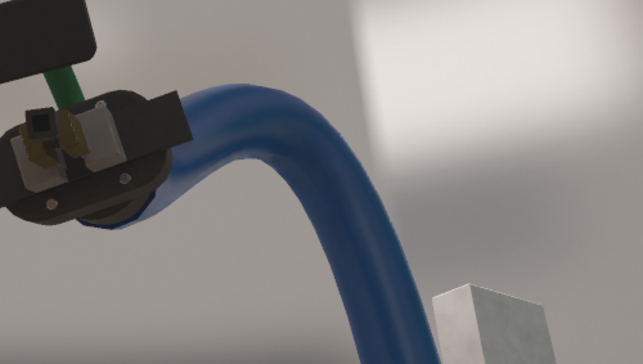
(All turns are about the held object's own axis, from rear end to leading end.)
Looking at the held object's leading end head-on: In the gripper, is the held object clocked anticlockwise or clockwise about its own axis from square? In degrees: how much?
11.6° clockwise
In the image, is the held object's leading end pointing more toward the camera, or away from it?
Toward
